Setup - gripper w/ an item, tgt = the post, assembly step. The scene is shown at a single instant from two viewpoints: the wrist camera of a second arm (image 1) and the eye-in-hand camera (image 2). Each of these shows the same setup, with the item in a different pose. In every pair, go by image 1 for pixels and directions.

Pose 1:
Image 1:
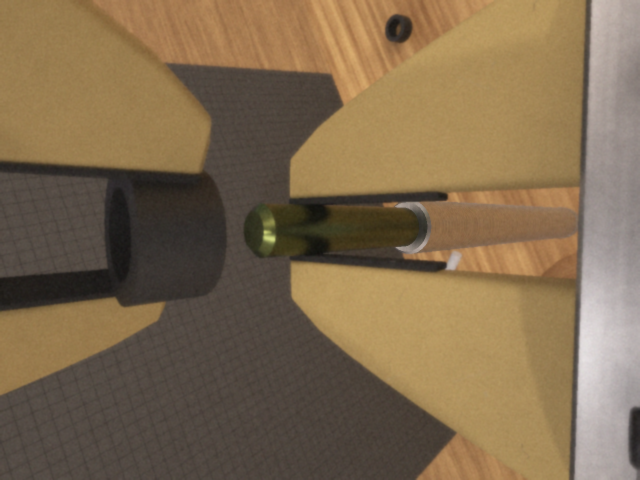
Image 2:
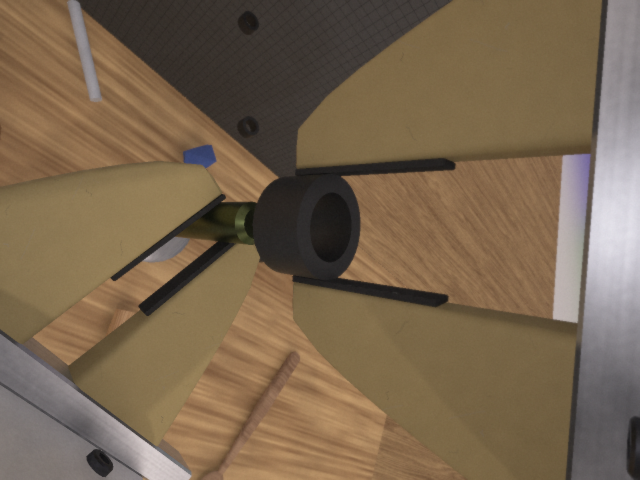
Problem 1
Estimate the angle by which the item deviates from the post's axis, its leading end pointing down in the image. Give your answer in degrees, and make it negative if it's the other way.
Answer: 0
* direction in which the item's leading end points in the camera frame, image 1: [0.76, -0.04, 0.65]

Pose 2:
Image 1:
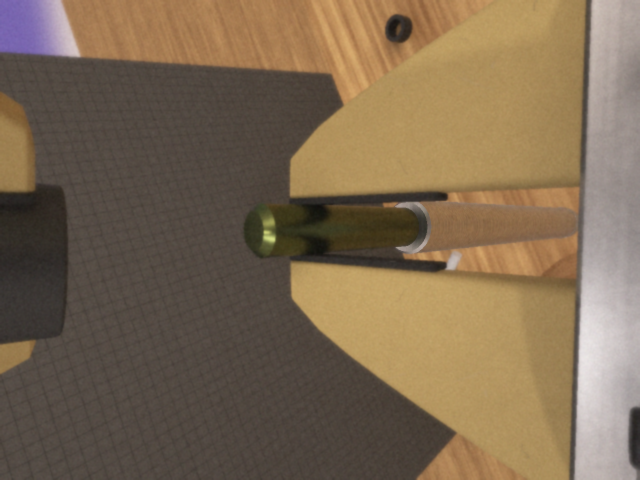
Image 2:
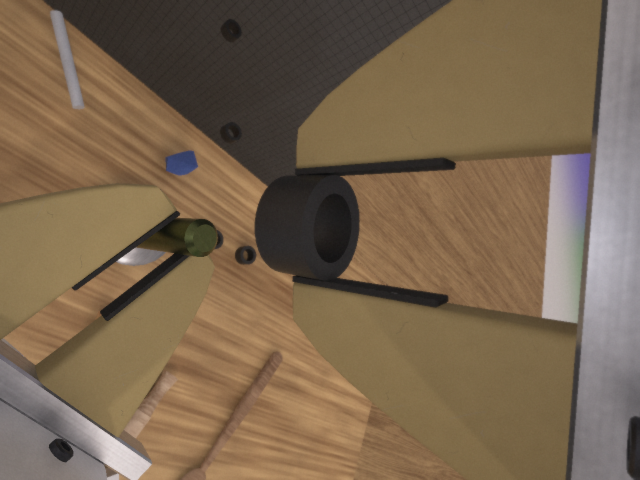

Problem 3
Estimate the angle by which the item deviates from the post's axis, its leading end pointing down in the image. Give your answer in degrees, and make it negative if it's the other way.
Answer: 3
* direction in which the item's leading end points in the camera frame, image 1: [0.77, 0.01, 0.64]

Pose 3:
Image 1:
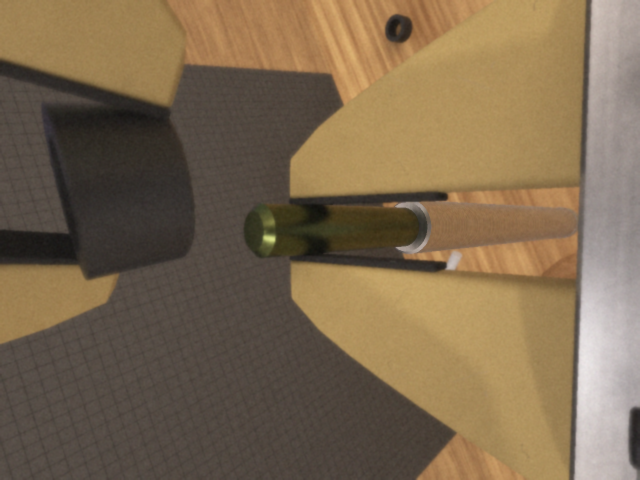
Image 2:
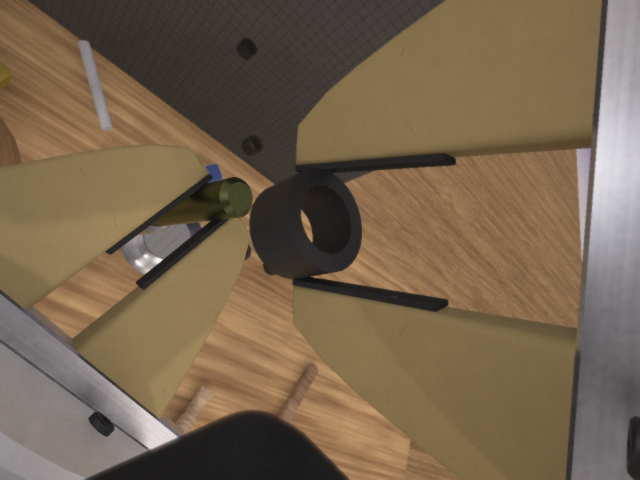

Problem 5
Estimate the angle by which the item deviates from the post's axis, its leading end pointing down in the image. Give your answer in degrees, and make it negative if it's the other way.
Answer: -10
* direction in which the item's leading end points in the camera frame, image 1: [0.78, -0.21, 0.59]

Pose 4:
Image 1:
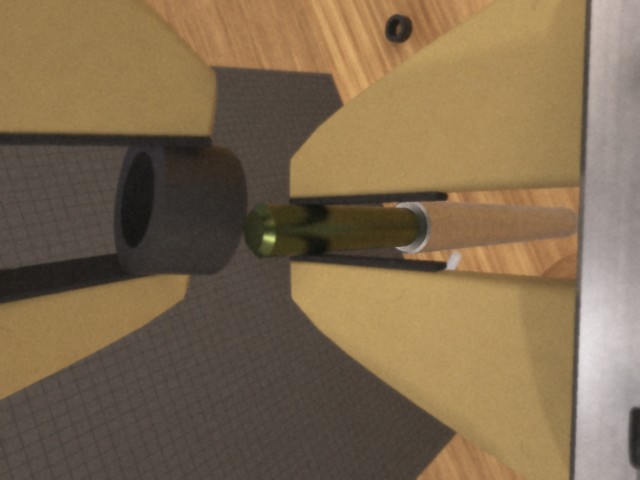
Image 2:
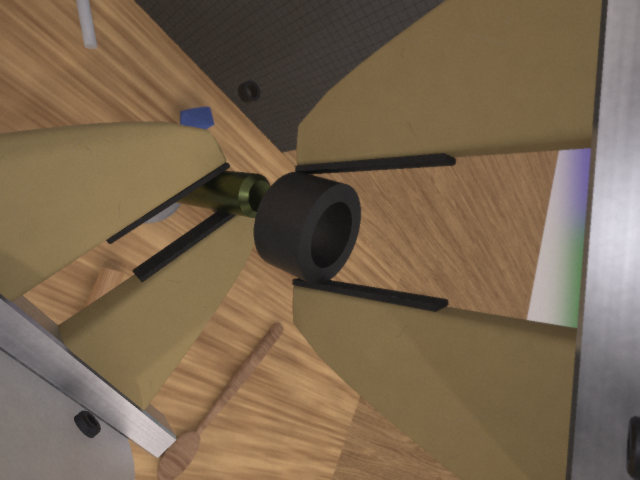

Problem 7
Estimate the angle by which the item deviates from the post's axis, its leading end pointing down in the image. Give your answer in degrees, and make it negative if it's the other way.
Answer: 7
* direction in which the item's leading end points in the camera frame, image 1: [0.72, 0.08, 0.69]

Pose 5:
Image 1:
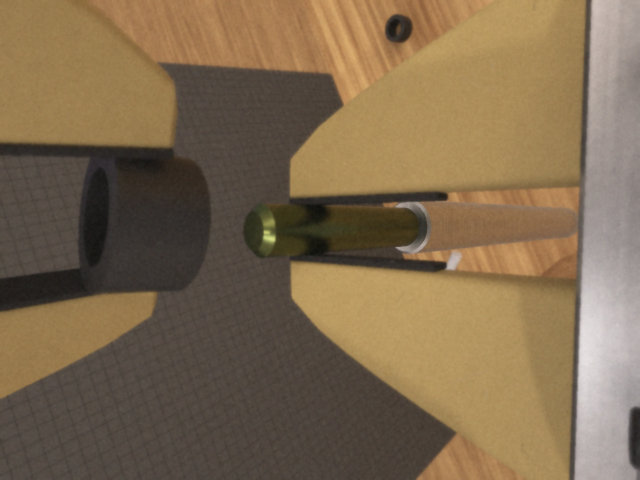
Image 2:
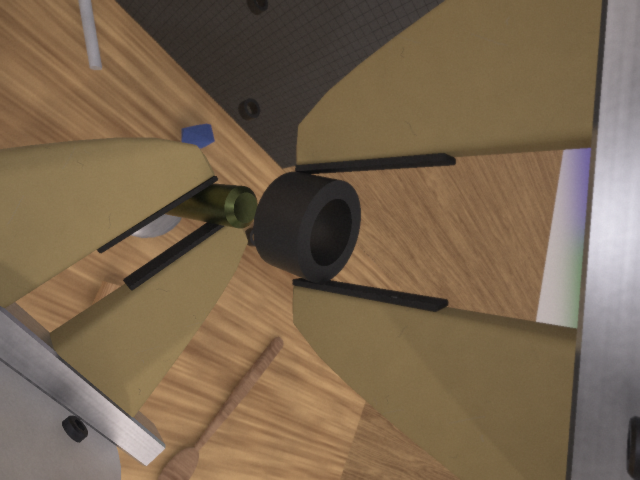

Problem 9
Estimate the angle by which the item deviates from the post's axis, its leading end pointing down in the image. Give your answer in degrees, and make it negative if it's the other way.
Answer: 6
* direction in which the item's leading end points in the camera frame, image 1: [0.72, 0.06, 0.69]
